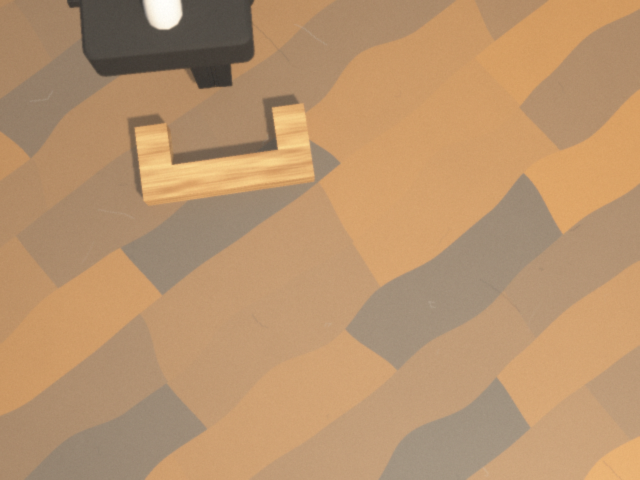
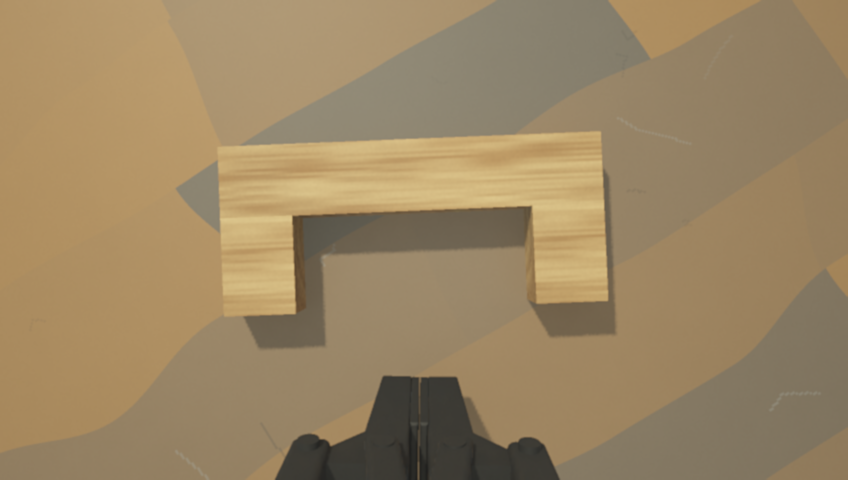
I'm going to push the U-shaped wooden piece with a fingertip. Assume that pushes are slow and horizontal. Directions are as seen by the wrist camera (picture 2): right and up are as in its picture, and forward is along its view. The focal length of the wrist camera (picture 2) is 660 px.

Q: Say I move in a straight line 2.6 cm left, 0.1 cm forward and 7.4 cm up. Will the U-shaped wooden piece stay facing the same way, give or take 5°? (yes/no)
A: no

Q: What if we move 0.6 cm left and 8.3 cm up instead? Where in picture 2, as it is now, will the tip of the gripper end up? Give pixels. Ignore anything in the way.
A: [397, 105]

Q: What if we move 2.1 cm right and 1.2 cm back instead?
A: [501, 430]

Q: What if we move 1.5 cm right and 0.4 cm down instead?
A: [474, 432]

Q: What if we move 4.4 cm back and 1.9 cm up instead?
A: [417, 381]
